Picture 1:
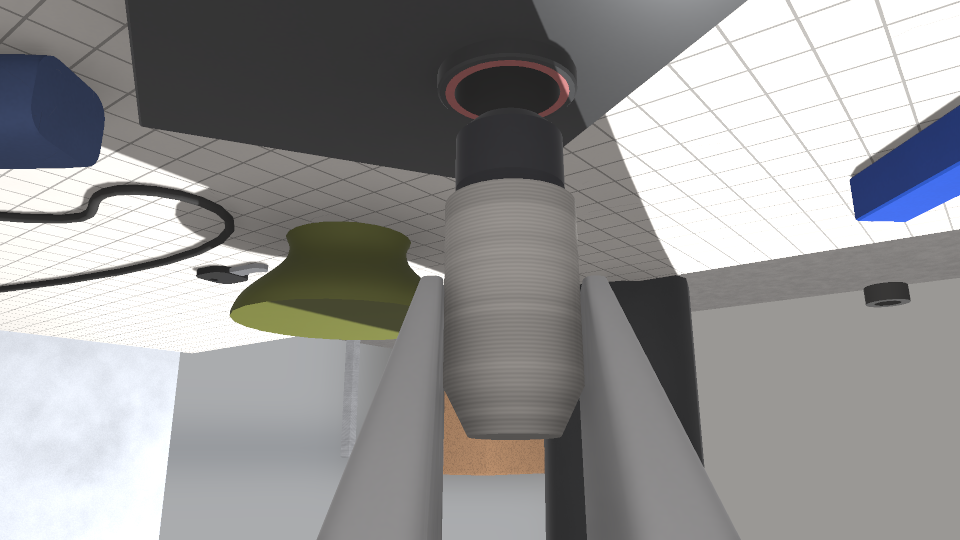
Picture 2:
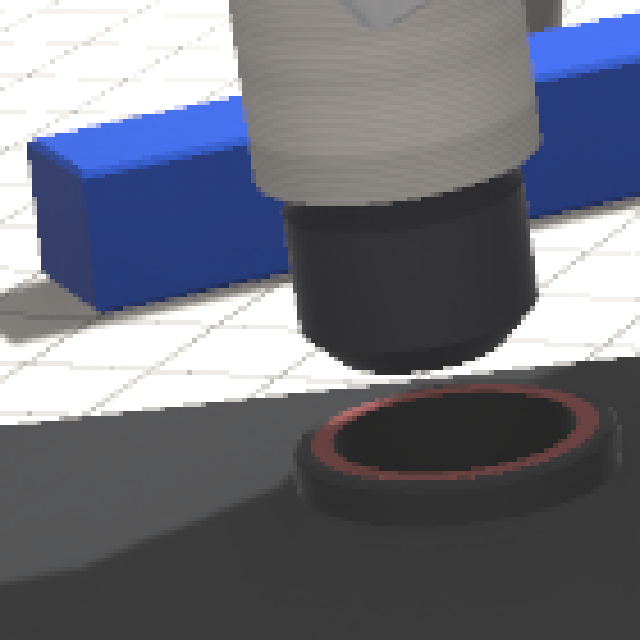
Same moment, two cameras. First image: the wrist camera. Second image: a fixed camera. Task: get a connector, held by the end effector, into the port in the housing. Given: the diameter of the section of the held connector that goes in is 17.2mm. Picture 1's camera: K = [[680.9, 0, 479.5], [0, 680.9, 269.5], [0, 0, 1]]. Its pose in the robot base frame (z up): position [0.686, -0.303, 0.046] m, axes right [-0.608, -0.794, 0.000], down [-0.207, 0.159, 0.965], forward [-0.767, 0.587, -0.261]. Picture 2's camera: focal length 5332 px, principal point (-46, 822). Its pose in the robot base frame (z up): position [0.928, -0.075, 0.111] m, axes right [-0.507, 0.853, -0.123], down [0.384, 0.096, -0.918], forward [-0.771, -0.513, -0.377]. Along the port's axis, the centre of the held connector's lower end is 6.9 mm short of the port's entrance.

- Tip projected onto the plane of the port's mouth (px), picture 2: (432, 436)

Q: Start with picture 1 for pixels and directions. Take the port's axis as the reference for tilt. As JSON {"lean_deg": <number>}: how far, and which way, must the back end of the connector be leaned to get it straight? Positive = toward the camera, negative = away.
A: {"lean_deg": -3}

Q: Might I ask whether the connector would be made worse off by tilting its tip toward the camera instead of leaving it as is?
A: No
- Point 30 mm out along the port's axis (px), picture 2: (417, 27)
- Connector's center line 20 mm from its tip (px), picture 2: (386, 77)
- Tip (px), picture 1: (508, 127)
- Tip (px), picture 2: (423, 345)
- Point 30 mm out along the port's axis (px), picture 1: (509, 266)
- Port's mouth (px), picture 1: (507, 94)
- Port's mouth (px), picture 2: (454, 431)
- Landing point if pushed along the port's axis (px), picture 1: (508, 89)

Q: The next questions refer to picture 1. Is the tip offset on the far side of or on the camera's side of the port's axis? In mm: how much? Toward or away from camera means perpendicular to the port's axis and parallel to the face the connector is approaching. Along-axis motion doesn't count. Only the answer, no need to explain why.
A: Camera's side, 1.7 mm

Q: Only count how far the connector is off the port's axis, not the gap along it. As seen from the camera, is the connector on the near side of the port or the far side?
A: near
